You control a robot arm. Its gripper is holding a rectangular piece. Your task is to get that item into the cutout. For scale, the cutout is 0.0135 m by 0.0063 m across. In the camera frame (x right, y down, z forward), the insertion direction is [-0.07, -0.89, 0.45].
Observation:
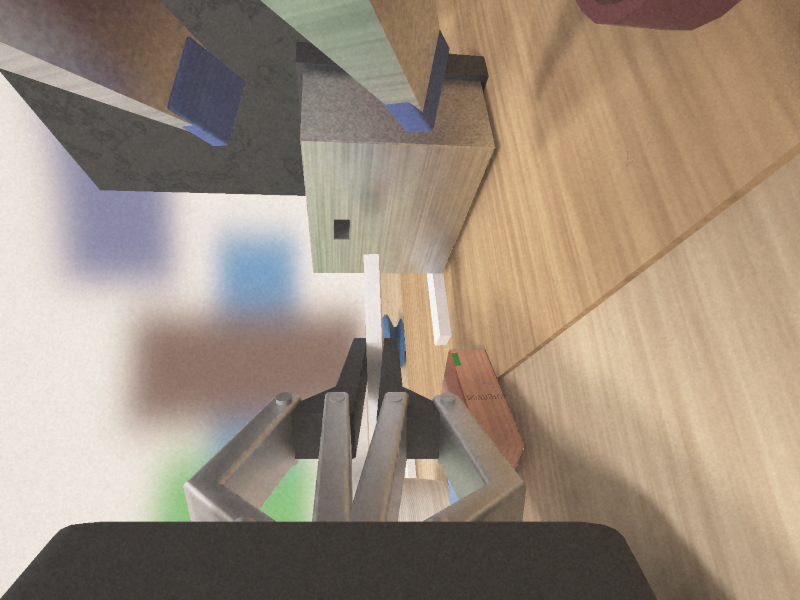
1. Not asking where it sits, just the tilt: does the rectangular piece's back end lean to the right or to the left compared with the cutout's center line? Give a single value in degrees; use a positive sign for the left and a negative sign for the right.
0
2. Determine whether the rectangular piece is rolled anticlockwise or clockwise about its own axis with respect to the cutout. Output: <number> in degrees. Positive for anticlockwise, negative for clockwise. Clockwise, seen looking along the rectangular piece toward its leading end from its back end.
8
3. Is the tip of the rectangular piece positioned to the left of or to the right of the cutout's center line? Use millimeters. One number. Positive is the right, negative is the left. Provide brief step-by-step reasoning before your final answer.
Leading end at (372, 257), cutout at (341, 229)
Gap along the axis ≈ 15.5 mm
Pushed straight in, it lands at (370, 225)
Its miss has a component of 28.9 px to the right
Scale that way ≈ 2.46 px/mm
Offset = 28.9 / 2.46 = 11.7 mm
So: 11.7
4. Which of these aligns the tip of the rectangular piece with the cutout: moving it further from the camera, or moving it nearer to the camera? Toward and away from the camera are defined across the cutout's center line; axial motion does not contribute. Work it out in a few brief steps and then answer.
Leading end at (372, 257), cutout at (341, 229)
Gap along the axis ≈ 15.5 mm
Pushed straight in, it lands at (370, 225)
Its miss has a component of 4.5 px nearer to the camera
Scale that way ≈ 1.44 px/mm
Offset = 4.5 / 1.44 = 3.1 mm
So: further
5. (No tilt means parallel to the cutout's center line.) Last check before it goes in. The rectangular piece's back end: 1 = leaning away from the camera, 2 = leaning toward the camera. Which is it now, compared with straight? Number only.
1
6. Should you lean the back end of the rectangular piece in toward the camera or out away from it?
toward
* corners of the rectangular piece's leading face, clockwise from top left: (363, 254), (378, 253), (380, 260), (366, 260)
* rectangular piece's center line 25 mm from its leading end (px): (374, 321)
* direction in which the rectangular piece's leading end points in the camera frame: [-0.04, -0.99, 0.11]
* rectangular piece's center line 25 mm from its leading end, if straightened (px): (374, 315)
